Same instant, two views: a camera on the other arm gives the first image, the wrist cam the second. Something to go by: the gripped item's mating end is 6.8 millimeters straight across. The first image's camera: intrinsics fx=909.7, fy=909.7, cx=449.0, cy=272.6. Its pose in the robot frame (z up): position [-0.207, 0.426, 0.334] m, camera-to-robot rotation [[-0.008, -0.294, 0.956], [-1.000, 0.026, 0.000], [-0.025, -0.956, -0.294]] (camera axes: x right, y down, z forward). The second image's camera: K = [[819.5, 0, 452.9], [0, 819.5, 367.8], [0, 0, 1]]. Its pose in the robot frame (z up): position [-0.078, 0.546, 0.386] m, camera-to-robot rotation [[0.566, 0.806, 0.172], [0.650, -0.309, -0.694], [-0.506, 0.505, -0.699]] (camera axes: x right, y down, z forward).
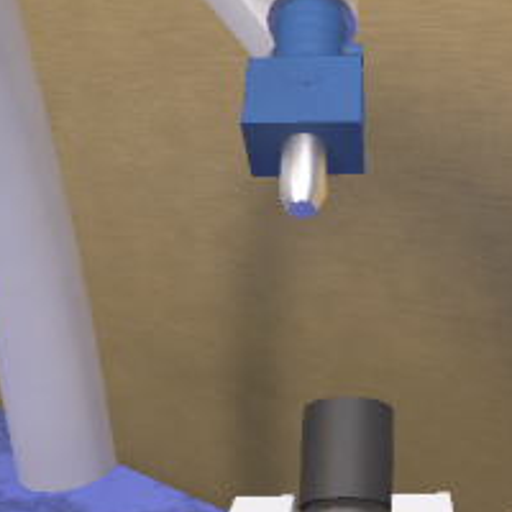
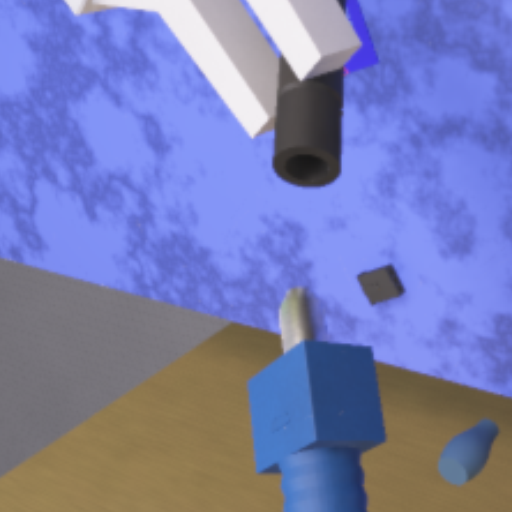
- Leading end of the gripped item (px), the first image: [301, 209]
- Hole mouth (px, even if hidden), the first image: [348, 411]
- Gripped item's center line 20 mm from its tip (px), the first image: [307, 111]
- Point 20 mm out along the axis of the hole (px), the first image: [352, 276]
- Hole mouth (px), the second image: [306, 168]
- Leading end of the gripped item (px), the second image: [299, 292]
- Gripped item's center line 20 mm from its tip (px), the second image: [315, 417]
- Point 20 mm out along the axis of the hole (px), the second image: [301, 268]
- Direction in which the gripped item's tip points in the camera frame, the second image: [-0.17, -0.94, 0.30]
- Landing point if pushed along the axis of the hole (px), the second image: [307, 138]
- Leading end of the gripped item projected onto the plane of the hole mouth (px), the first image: [290, 402]
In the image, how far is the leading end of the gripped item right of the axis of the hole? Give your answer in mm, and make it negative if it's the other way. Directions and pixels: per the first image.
-7.6
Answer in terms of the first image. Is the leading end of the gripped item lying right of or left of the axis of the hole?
Left
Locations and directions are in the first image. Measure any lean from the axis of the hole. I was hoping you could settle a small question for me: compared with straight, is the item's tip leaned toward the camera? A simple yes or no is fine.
Yes
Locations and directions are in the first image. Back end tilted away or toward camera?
away
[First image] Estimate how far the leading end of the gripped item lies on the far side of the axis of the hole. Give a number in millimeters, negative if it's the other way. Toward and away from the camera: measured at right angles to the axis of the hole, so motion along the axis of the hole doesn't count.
-3.1
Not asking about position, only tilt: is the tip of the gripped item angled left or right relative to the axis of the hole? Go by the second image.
Left
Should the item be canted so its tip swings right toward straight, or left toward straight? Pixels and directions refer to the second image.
Right
